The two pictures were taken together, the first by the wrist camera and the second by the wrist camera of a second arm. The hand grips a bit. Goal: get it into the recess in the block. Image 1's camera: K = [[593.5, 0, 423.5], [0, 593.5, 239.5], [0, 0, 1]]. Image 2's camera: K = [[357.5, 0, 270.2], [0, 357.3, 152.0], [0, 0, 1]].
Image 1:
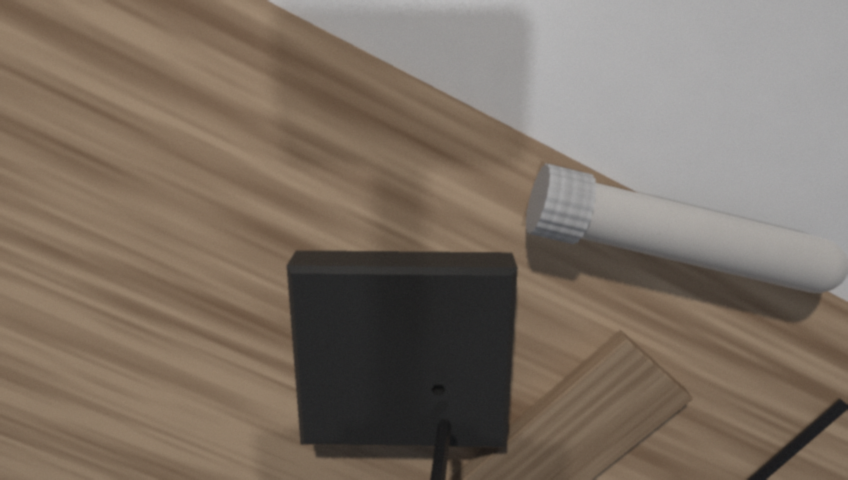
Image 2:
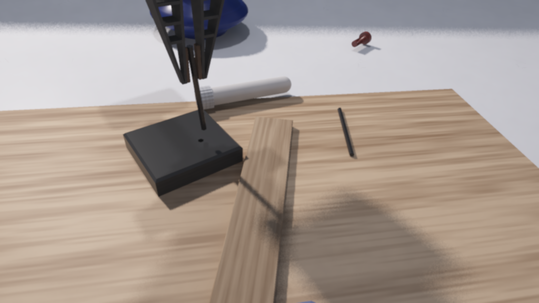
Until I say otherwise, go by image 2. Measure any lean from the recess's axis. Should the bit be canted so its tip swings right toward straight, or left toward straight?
Left

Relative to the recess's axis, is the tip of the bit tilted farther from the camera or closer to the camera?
farther

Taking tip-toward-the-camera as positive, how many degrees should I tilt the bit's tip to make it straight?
6.5 degrees

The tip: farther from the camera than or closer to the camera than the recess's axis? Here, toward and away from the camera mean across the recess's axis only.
closer
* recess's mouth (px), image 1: (438, 389)
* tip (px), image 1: (444, 423)
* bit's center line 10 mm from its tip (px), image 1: (441, 448)
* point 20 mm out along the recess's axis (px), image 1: (438, 431)
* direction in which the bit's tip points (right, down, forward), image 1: [0.12, -0.40, 0.91]
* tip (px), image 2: (204, 128)
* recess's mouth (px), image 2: (200, 140)
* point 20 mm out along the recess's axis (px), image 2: (198, 118)
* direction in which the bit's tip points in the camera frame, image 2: [-0.01, 0.68, 0.73]
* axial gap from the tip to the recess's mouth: 12.0 mm
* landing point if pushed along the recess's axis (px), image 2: (205, 142)
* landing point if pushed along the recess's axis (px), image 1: (444, 399)
